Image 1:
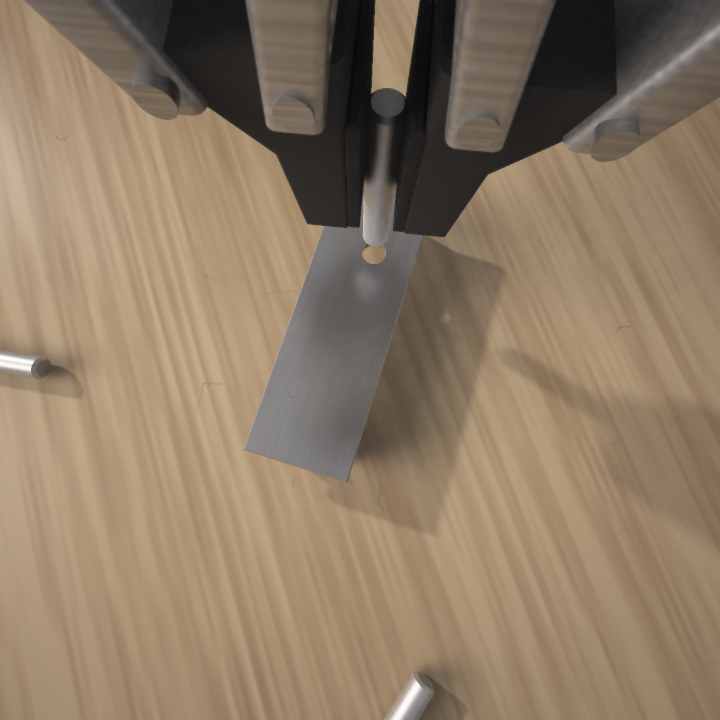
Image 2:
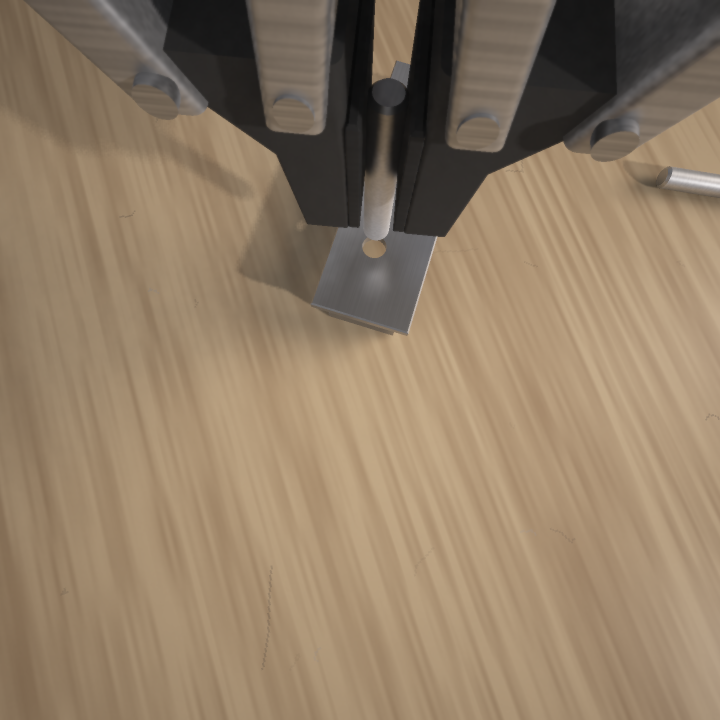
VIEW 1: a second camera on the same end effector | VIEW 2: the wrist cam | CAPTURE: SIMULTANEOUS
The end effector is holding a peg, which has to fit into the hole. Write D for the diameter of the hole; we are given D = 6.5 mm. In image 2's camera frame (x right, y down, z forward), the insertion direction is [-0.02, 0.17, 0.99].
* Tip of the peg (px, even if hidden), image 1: (375, 236)
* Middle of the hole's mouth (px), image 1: (374, 252)
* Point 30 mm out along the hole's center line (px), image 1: (380, 180)
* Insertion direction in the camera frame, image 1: [-0.02, 0.17, 0.99]
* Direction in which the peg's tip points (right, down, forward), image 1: [-0.02, 0.17, 0.99]
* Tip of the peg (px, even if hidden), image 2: (375, 229)
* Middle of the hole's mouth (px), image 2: (374, 246)
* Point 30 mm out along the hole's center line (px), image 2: (381, 171)
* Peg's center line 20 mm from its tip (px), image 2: (380, 176)
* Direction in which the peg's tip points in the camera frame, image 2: [-0.02, 0.17, 0.99]
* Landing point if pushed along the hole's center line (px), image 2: (374, 246)
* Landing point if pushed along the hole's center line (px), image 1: (374, 252)
